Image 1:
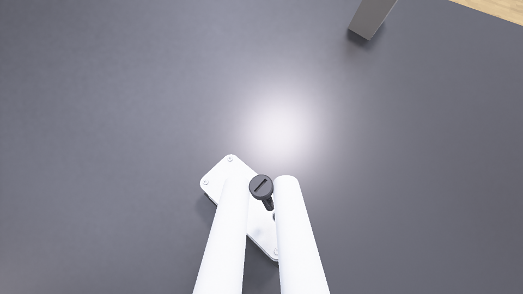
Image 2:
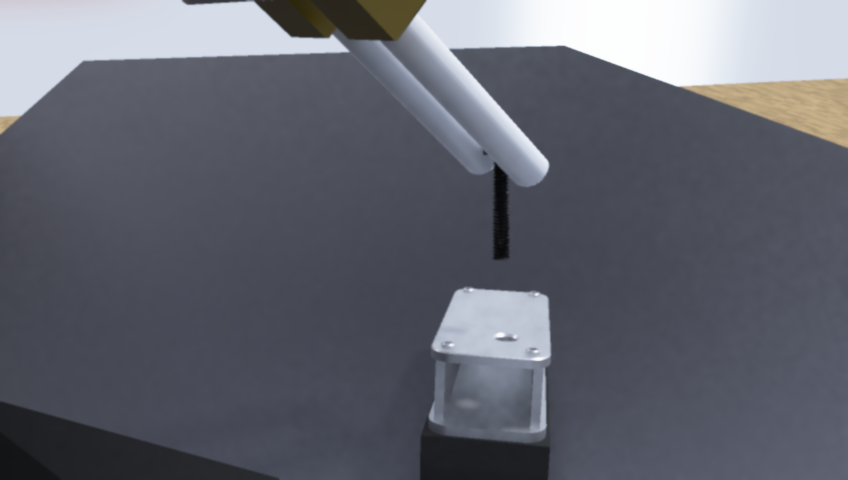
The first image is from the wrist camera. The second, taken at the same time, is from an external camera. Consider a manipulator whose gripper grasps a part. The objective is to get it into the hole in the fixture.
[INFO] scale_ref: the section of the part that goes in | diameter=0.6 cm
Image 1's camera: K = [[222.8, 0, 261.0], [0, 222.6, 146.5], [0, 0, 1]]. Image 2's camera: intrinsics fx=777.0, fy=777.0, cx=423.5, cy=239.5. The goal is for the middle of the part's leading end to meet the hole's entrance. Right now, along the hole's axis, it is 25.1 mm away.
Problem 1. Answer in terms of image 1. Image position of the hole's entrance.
(277, 216)

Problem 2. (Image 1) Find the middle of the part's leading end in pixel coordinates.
(270, 206)

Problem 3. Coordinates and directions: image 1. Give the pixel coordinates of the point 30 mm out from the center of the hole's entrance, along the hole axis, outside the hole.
(278, 205)

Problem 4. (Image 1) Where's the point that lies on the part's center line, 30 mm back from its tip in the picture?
(263, 191)

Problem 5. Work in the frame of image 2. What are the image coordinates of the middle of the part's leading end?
(501, 259)

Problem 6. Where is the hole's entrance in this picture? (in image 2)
(506, 337)

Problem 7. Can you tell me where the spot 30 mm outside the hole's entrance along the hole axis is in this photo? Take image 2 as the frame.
(510, 247)

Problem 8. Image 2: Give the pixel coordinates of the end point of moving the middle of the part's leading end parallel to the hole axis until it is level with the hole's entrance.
(497, 333)

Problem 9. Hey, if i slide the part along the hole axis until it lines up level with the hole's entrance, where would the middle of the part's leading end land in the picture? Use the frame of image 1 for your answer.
(270, 215)

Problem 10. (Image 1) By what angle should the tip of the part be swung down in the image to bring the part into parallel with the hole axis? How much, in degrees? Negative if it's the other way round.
0

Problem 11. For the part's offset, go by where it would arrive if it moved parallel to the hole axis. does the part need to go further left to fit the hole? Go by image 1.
no

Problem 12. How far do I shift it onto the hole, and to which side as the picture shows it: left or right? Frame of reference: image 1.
4.9 mm to the right
